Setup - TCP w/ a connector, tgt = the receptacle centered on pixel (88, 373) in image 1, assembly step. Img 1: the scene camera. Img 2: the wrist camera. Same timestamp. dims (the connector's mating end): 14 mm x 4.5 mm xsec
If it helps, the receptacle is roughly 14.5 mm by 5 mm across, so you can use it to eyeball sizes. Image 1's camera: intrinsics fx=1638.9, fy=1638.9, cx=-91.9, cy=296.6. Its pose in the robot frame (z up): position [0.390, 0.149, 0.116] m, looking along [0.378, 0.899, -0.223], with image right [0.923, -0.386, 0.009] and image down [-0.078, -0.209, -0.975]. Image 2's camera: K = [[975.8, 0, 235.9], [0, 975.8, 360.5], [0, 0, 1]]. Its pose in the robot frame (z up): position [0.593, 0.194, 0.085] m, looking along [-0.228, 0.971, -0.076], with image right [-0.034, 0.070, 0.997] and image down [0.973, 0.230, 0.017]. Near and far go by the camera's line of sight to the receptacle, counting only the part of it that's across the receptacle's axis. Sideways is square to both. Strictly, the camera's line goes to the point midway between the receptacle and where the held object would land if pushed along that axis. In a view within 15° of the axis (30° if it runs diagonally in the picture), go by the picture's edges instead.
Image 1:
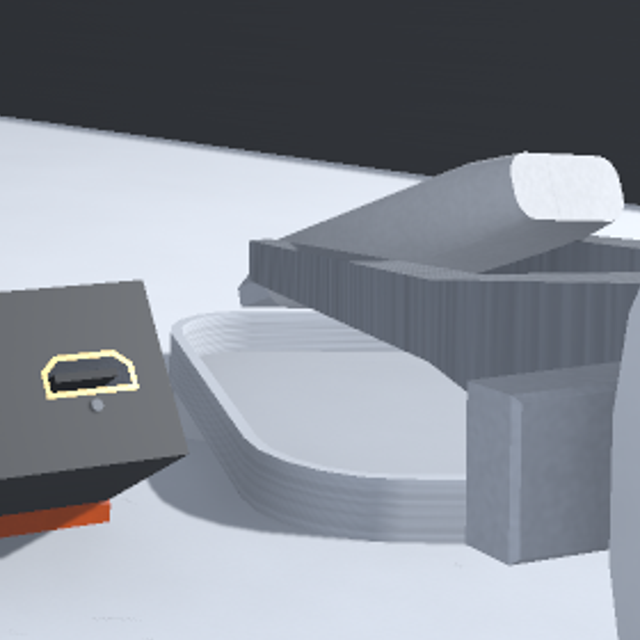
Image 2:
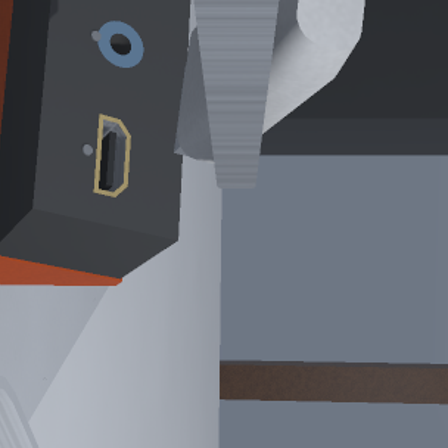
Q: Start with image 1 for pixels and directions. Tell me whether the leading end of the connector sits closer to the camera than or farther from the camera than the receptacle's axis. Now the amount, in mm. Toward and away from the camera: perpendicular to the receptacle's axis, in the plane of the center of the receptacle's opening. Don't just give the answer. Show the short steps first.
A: Image 1: tip at (277, 291), receptacle at (88, 373)
Image 2: tip at (192, 113), receptacle at (113, 156)
Let g be the gap along the axis, d the offset away from image 1's camera, and s the offset downward in image 1
s ≈ 6.2 mm
In image 1 it looks 27.4 mm out along the axis: 0.53 g + 0.85 d - 0.02 s = 27.4
In image 2 it looks 13.6 mm out along the axis: 0.52 g - 0.39 d - 0.76 s = 13.6
Solving: g = 40.5 mm, d = 7.1 mm
=> Farther, 7.1 mm

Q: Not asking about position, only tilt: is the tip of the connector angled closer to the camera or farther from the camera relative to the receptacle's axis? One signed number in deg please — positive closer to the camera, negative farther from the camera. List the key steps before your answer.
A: If it were straight, the connector would be seen about 39° from end-on
It's seen about 43° from end-on
Its rear end leans 43 - 39 = 4° farther from the camera, so its tip points closer to the camera
=> 4

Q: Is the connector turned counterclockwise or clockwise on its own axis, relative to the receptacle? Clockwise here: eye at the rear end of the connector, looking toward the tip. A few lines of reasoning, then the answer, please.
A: Across its tip, its midline runs from (274, 275) to (279, 307)
Matched to the receptacle, that would run from (273, 275) to (280, 307)
So it's rolled about 2° clockwise
=> Clockwise

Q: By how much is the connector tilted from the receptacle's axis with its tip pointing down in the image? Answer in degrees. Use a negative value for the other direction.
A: -10

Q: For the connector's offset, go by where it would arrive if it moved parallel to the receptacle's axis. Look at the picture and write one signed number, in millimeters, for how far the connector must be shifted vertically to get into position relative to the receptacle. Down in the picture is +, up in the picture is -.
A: -6.2 mm

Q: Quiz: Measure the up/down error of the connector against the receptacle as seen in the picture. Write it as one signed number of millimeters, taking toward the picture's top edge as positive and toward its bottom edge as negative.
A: -6.2 mm

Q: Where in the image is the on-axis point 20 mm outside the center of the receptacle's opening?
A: (146, 330)

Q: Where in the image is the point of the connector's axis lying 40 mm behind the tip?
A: (502, 210)

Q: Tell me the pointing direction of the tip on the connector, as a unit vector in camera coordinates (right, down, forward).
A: [-0.47, 0.23, 0.85]

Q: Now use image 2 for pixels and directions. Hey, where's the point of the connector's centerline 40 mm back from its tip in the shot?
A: (299, 5)

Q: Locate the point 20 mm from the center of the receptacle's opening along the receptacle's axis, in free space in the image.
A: (155, 115)

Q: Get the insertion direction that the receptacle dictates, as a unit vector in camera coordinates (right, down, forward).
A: [-0.49, 0.18, 0.85]

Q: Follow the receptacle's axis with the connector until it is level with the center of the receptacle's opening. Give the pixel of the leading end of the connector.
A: (97, 198)

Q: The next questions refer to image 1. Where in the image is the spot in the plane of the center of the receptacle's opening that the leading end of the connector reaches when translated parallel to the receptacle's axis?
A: (143, 383)

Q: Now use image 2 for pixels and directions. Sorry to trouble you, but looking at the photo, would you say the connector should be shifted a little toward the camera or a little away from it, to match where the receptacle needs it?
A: away
